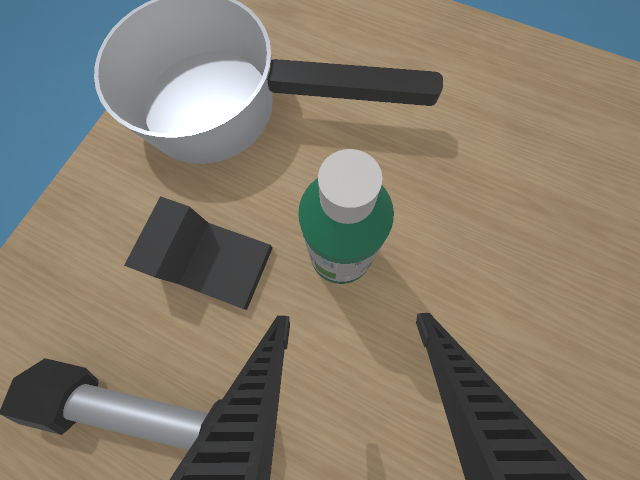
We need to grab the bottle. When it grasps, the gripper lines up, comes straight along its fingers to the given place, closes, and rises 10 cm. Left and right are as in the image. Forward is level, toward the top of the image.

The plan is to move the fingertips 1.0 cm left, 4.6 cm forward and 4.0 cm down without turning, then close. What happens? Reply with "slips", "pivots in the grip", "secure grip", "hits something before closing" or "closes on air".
hits something before closing

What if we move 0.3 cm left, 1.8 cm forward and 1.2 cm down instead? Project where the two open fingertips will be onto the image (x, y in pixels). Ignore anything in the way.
[288, 285] and [403, 282]

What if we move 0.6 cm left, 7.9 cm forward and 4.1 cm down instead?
[290, 198] and [381, 195]

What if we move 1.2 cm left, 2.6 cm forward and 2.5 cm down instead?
[275, 275] and [380, 272]

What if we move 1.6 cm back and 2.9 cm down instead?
[295, 352] and [405, 350]
